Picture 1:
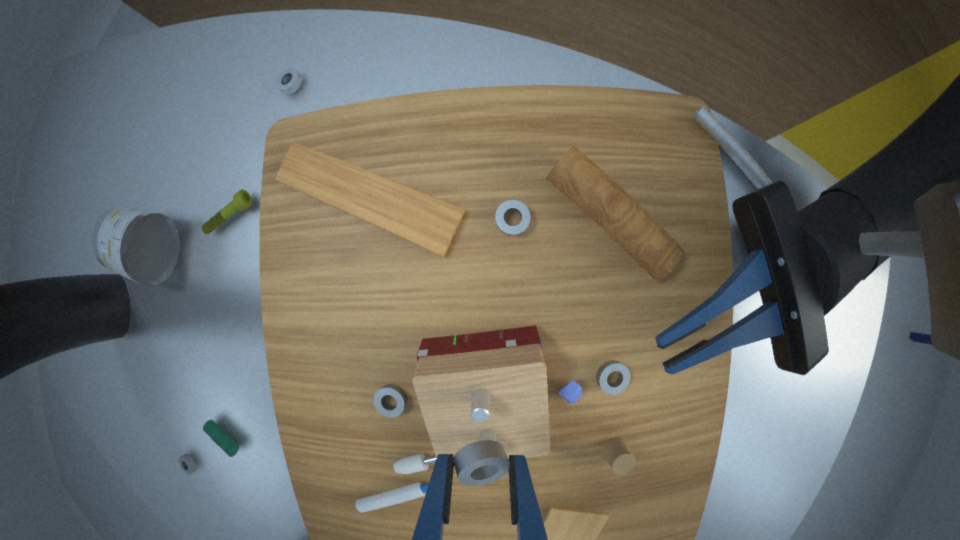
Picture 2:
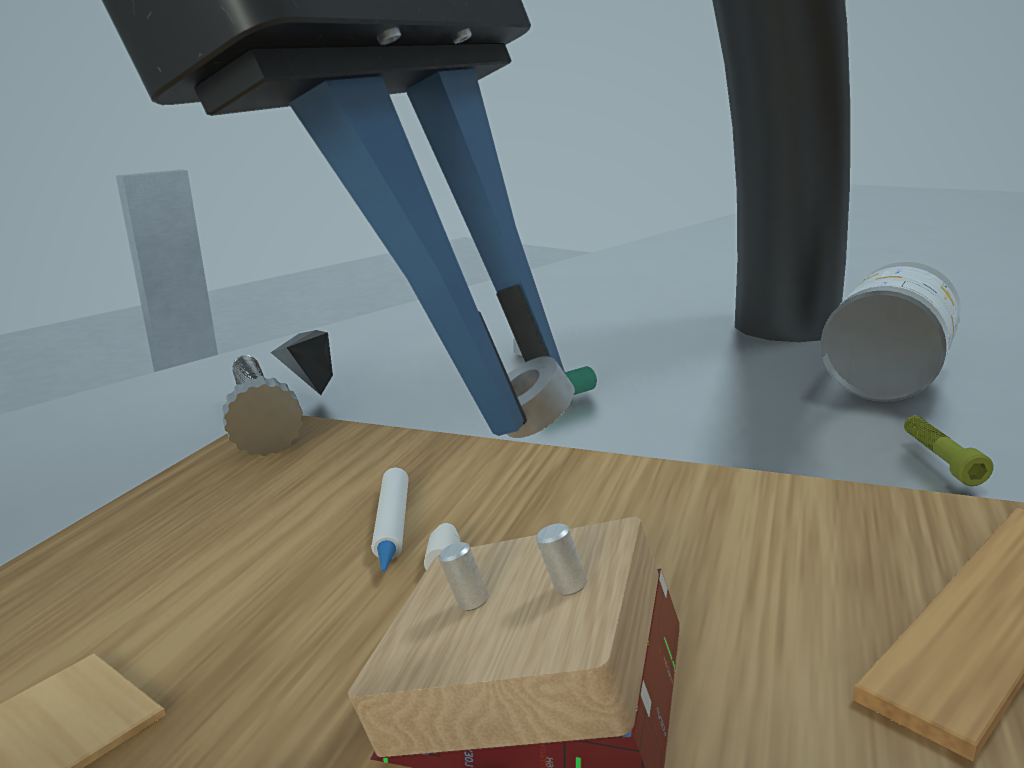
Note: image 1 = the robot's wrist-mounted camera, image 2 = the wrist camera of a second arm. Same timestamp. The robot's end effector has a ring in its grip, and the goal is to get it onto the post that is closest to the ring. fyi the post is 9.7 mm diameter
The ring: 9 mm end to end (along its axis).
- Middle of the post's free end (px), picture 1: (480, 416)
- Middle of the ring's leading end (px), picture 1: (478, 455)
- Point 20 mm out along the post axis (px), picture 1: (479, 444)
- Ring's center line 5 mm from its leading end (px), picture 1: (481, 464)
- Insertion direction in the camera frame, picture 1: [0.01, -0.30, 0.95]
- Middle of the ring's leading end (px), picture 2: (539, 409)
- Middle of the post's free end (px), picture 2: (551, 531)
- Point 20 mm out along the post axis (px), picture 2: (527, 467)
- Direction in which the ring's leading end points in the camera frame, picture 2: [0.55, 0.73, 0.40]
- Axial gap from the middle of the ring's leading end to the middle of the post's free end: 36 mm
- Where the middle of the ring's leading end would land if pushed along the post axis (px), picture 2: (582, 527)
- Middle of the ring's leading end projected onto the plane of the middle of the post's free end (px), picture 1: (479, 402)
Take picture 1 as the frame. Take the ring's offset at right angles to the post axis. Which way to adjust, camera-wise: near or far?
Far.
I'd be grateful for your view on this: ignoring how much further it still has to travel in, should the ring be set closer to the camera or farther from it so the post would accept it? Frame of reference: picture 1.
farther
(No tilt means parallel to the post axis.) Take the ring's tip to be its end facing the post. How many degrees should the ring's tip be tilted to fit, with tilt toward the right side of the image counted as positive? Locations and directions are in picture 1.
16.5°
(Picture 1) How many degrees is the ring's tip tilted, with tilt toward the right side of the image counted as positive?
-16.5°
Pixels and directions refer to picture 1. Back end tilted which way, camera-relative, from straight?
Away from the camera.
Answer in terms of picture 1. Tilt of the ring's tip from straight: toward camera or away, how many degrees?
Toward, 8.6°
